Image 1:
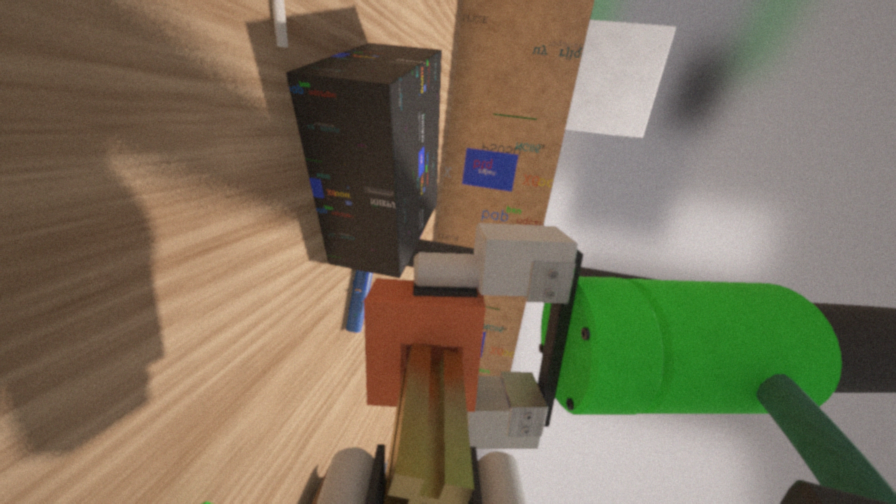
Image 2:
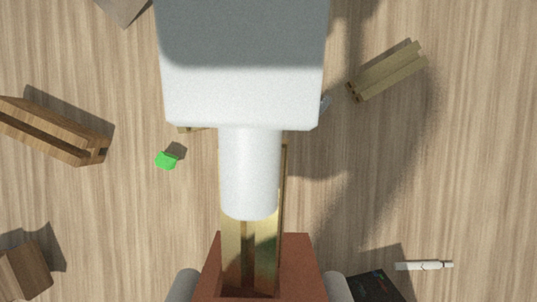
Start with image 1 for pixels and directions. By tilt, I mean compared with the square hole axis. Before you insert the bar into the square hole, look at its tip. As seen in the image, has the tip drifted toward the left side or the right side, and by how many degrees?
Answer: The left side, 2 degrees

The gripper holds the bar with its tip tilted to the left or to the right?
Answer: The tip is tilted to the left.

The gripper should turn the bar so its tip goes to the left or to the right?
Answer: So the tip goes to the right.

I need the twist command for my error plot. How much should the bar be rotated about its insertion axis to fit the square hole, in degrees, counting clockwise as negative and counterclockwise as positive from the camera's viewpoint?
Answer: 13°

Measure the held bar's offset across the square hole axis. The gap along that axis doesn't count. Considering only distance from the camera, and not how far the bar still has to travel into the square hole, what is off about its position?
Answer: It is too close to the camera

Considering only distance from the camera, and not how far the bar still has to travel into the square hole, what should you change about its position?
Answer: Move it farther from the camera

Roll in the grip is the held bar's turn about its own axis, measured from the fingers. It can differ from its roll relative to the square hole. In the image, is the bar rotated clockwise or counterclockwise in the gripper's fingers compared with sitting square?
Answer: clockwise
